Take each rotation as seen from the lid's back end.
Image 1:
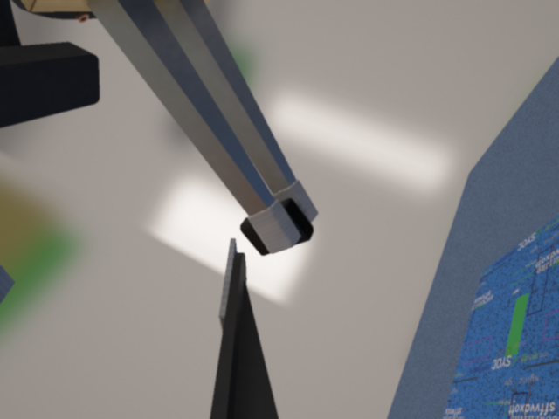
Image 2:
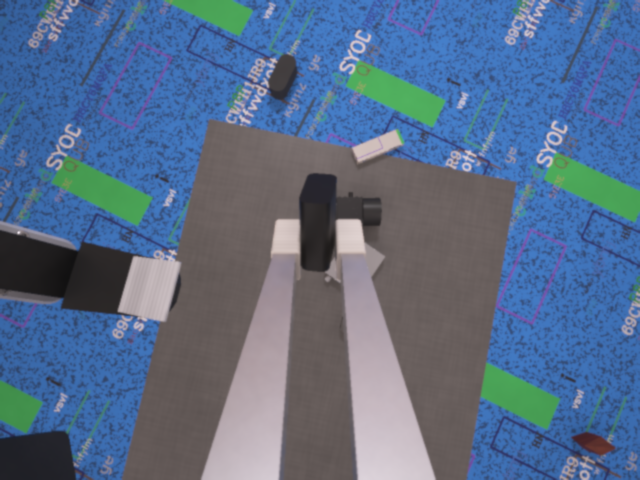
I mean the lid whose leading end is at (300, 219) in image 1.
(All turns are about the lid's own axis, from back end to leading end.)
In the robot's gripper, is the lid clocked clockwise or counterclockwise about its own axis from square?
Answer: clockwise

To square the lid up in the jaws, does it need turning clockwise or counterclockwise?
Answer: counterclockwise

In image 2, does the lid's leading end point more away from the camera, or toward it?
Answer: away
